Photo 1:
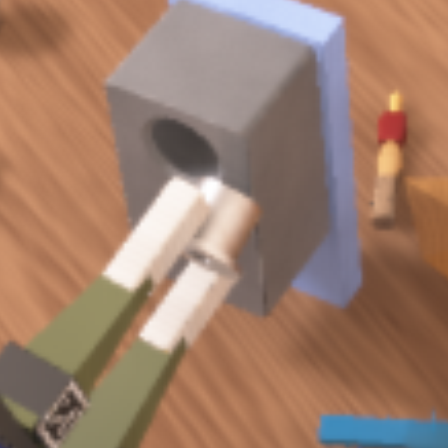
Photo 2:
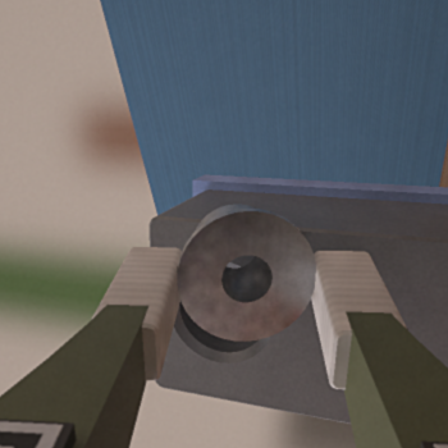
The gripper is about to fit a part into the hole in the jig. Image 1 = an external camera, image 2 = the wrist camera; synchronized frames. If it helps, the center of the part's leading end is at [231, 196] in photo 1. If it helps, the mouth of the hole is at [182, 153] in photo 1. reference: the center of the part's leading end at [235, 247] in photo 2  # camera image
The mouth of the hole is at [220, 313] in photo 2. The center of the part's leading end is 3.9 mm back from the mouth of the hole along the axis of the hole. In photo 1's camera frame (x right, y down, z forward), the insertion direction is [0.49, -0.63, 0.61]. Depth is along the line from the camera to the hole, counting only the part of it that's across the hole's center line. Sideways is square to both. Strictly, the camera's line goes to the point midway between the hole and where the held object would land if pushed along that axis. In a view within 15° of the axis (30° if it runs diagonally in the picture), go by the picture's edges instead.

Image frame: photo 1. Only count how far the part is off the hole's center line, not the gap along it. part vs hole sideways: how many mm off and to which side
18.1 mm, right

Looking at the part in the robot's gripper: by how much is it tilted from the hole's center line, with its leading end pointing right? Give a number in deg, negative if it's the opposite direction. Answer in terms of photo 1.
-9

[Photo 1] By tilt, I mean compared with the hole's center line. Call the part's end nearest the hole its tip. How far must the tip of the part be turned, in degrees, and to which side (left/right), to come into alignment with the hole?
9 degrees, right

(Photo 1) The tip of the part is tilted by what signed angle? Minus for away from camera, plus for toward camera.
+21°
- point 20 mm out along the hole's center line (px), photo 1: [143, 201]
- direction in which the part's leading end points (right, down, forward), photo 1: [0.46, -0.84, 0.28]
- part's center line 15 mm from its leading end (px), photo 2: [244, 271]
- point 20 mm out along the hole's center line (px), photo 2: [191, 348]
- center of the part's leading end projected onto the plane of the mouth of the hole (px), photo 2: [240, 243]
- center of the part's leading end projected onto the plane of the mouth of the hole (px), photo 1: [238, 186]

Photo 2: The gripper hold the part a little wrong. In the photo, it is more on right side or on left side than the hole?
Right side

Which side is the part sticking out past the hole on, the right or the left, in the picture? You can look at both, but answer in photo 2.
right
